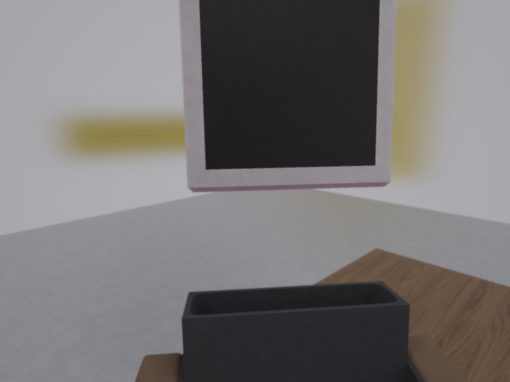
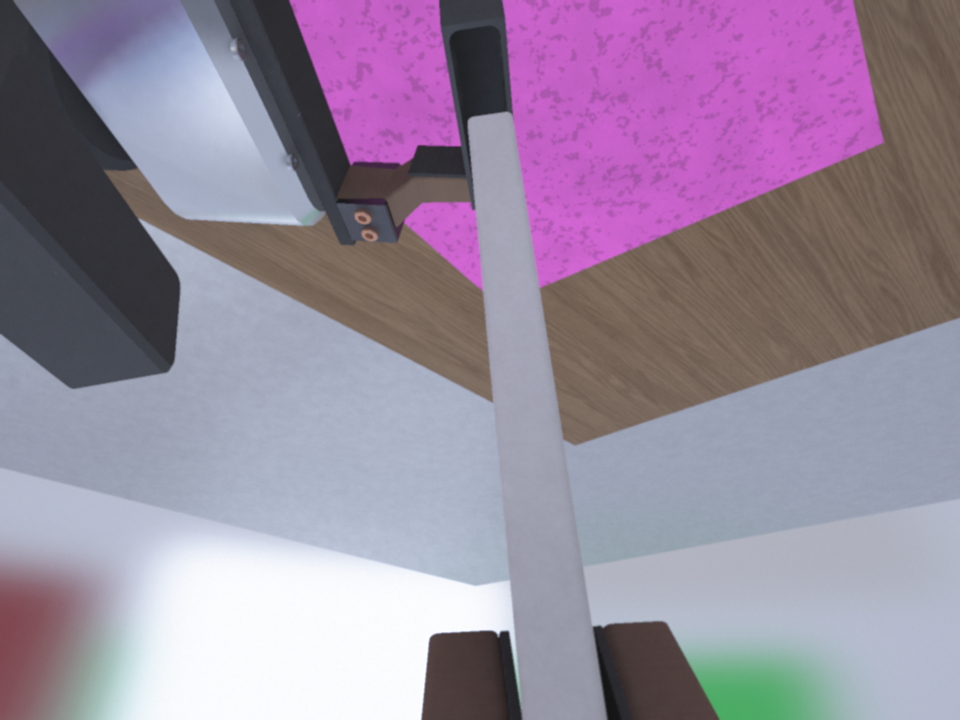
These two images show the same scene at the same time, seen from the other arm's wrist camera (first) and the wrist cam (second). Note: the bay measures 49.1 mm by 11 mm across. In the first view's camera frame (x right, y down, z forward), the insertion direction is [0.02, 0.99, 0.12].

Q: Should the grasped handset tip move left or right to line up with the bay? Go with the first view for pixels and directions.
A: right

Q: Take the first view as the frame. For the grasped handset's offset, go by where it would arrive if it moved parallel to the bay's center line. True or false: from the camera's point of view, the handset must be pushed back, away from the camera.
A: False

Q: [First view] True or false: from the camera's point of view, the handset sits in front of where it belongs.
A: False

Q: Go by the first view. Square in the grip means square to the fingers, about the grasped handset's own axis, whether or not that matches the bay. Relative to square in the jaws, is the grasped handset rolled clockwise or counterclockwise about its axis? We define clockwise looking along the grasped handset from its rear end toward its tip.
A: counterclockwise
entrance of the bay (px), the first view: (293, 297)
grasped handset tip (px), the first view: (288, 187)
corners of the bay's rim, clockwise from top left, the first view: (193, 293), (379, 283), (401, 302), (188, 315)
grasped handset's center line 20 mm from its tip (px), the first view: (288, 101)
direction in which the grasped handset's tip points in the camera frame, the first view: [0.02, 0.99, 0.12]
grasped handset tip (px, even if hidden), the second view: (500, 204)
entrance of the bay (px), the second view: (486, 128)
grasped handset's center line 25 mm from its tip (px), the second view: (511, 294)
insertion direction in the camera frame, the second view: [-0.07, -0.84, 0.53]
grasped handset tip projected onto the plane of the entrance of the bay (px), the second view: (490, 125)
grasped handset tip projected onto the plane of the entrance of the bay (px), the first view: (289, 296)

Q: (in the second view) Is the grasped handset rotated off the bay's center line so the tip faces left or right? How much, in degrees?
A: 0°
